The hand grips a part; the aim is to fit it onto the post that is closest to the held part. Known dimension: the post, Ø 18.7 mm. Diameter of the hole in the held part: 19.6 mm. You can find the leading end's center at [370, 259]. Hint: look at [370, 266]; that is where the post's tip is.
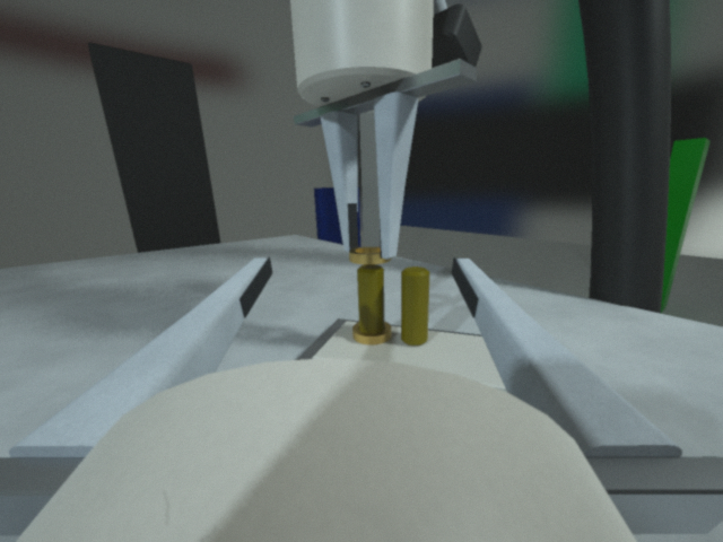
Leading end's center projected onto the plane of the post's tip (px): [370, 266]
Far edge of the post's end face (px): [370, 264]
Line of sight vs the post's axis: 75.9°
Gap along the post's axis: 4.9 mm
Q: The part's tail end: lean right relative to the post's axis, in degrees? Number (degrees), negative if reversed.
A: 0.0
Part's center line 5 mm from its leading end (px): [370, 252]
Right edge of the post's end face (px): [381, 266]
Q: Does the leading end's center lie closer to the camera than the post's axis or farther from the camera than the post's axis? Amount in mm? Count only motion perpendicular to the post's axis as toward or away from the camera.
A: Hard to tell from this view: somewhere between 10.0 mm closer and 4.0 mm farther. A closer look or another angle would help.
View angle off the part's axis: 77.2°
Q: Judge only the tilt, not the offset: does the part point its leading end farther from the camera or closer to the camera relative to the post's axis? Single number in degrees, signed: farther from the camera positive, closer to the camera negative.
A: 0.0
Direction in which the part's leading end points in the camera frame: [0.02, 0.96, 0.27]
